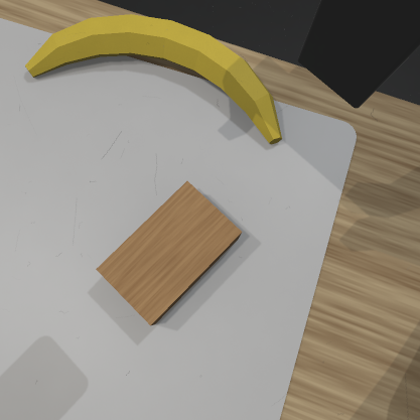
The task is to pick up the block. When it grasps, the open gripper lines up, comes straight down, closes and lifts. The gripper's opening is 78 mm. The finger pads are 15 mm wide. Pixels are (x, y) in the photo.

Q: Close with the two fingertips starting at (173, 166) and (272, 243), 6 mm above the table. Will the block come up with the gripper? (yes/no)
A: no
